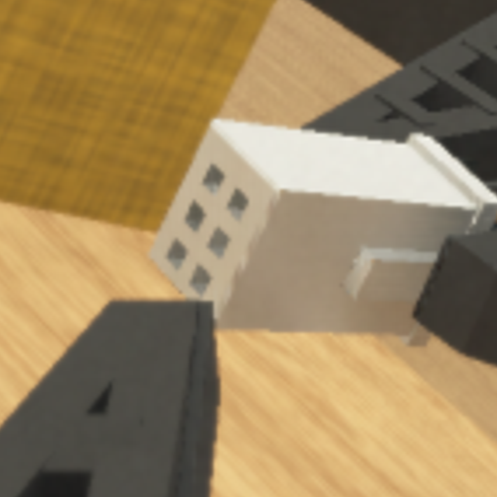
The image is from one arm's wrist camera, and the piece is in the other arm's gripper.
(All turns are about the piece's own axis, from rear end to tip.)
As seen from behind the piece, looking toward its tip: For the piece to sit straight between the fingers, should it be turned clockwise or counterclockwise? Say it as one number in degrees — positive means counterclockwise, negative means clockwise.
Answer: -4
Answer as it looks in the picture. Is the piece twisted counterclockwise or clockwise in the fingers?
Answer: Clockwise
